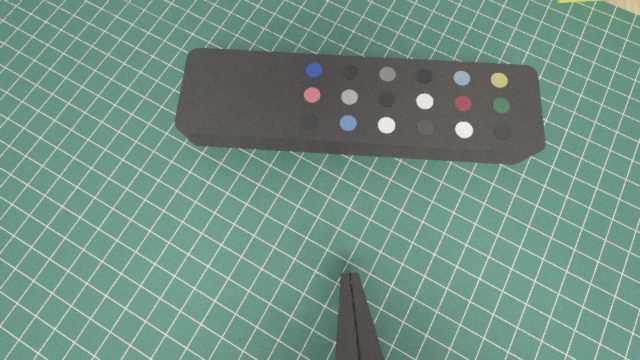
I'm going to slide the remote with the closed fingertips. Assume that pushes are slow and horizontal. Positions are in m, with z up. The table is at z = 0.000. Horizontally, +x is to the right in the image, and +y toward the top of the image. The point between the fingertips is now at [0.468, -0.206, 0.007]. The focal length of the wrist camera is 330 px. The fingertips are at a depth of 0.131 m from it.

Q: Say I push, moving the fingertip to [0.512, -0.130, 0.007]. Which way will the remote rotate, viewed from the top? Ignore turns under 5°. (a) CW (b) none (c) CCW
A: c
